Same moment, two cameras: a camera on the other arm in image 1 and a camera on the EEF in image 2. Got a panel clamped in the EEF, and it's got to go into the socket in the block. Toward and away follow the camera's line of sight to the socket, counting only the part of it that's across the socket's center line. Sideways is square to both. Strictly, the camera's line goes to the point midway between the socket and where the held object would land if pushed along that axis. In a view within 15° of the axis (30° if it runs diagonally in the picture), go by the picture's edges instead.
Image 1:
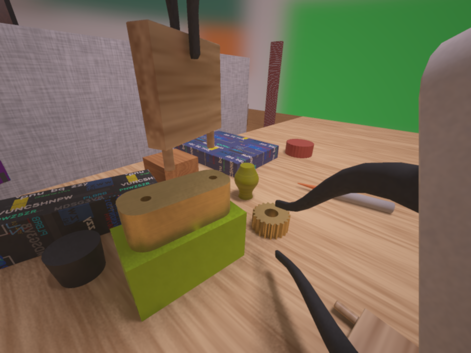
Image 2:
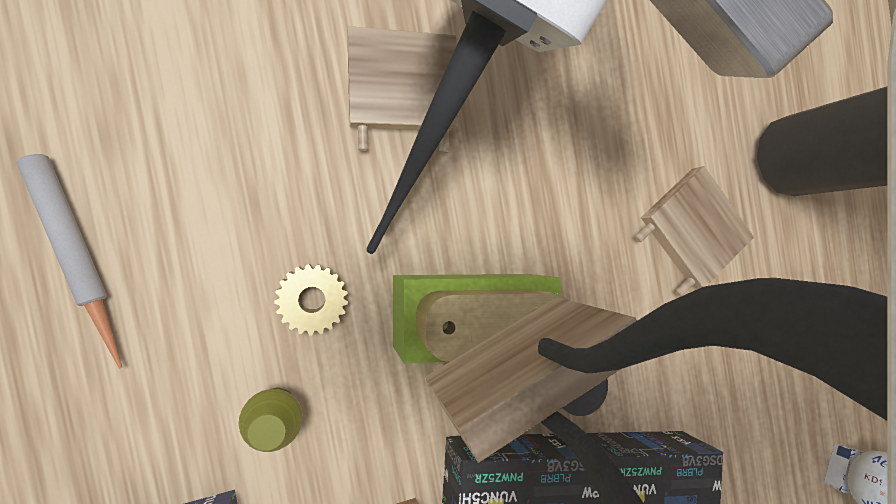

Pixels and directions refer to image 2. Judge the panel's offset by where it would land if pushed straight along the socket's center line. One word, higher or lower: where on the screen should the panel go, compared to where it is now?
higher
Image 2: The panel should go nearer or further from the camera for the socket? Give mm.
Further, 8 mm.
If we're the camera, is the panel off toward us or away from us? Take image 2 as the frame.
toward us
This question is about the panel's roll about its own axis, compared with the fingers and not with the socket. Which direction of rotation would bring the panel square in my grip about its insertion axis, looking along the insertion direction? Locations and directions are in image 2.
Clockwise
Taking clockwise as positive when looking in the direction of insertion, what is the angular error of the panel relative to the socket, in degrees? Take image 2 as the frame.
-28°
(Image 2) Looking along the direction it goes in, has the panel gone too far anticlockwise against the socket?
Yes
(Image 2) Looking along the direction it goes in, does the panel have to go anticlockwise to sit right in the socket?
No
